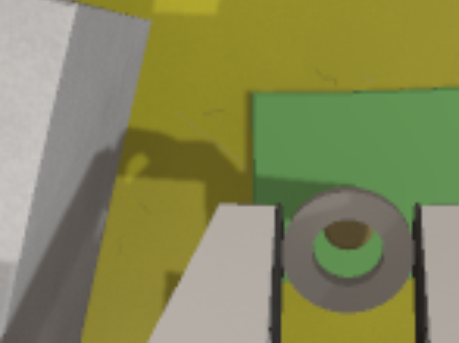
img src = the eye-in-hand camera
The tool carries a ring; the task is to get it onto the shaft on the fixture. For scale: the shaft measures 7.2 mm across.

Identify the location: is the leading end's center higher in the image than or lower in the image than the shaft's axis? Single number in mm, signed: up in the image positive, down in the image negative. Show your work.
Leading end at (348, 245), shaft at (348, 227)
Gap along the axis ≈ 17.4 mm
Pushed straight on, it lands at (348, 223)
Its miss has a component of 3.9 px up in the image
Scale that way ≈ 6.52 px/mm
Offset = 3.9 / 6.52 = 0.6 mm
=> 0.6
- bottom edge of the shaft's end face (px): (348, 246)
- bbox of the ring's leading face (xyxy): [285, 186, 411, 302]
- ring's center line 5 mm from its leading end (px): (348, 252)
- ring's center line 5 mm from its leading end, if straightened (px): (348, 252)
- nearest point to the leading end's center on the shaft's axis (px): (348, 249)
